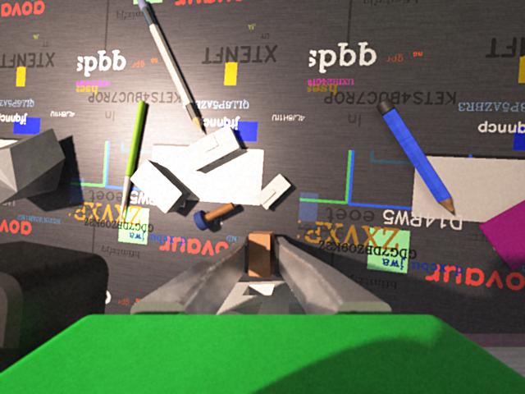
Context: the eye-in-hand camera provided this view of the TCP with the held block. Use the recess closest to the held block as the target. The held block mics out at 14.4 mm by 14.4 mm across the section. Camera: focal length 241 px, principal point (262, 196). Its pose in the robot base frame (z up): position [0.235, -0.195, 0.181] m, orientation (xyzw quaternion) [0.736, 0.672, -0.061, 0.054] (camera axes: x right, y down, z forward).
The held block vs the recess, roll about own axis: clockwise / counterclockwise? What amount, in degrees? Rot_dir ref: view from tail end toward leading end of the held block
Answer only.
clockwise, 5°
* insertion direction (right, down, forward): [0.09, 1.00, -0.02]

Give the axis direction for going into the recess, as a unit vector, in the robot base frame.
[1.00, 0.00, 0.00]

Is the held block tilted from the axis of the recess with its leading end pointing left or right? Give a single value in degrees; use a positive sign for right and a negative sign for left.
-5

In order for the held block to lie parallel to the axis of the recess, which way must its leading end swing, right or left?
right
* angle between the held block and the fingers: 90°
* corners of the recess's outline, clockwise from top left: (248, 285), (274, 284), (271, 294), (241, 295)
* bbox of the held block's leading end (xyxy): [250, 270, 273, 277]
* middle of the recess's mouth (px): (258, 289)
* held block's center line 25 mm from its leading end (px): (262, 237)

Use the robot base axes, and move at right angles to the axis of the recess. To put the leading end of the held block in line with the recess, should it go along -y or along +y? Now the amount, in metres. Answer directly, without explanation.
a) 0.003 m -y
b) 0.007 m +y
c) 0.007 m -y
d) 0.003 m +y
a

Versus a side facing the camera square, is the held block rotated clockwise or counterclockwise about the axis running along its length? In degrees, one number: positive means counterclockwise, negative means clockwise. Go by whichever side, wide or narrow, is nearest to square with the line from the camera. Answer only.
-14
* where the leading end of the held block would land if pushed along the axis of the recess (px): (263, 289)
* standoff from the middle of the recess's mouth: 0.010 m

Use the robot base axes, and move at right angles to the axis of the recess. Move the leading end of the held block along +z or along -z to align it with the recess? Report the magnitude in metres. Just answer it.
+z, 0.001 m
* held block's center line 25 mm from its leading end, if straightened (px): (258, 237)

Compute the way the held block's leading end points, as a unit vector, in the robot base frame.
[1.00, -0.09, 0.00]

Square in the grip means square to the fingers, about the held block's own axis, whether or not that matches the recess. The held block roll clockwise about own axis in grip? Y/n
yes
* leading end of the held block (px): (262, 274)
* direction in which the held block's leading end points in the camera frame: [0.00, 1.00, 0.00]
